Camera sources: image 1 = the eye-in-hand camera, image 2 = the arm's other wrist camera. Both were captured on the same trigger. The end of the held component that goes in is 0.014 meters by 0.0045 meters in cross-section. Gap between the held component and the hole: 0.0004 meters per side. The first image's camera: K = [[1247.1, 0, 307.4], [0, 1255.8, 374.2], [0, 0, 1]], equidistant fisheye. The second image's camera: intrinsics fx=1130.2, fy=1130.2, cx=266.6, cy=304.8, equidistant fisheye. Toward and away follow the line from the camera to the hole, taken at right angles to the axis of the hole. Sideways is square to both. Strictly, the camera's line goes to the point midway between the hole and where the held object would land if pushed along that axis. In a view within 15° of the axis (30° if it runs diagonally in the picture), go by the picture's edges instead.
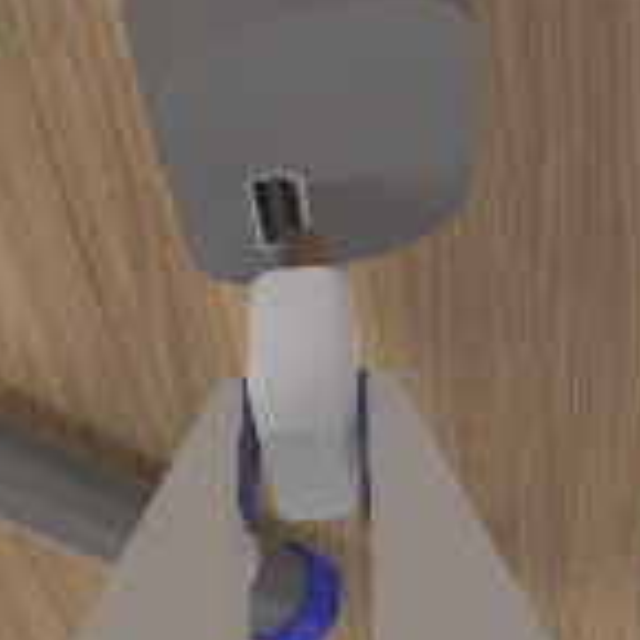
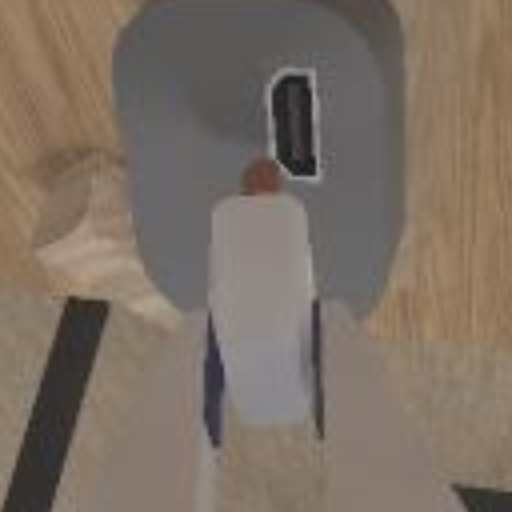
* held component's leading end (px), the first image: (309, 269)
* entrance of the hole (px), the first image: (279, 210)
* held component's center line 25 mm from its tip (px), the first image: (309, 451)
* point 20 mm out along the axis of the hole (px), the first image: (323, 355)
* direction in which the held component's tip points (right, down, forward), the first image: [0.00, -0.78, 0.63]
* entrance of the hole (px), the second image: (293, 125)
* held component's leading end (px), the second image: (265, 197)
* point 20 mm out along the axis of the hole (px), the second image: (251, 203)
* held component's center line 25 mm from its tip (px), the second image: (265, 362)
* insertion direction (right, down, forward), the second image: [0.26, -0.58, 0.77]
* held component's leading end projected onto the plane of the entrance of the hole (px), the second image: (288, 155)
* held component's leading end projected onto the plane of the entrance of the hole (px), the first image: (284, 188)
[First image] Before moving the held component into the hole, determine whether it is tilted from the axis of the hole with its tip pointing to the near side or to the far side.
far side
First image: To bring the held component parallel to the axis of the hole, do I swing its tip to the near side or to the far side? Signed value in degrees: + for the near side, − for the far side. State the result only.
17
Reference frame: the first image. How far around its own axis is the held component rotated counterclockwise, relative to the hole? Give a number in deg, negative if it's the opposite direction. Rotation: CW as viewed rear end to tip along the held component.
1
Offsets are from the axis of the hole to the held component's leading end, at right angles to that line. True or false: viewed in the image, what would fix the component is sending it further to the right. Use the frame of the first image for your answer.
False
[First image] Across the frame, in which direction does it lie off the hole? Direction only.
right
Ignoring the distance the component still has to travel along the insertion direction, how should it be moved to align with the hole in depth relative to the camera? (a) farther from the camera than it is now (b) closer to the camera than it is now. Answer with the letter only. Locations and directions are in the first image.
a
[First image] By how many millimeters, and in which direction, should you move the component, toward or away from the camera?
4.3 mm away from the camera
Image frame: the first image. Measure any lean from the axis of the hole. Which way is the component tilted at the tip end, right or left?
Right
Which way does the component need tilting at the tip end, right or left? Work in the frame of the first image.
Left
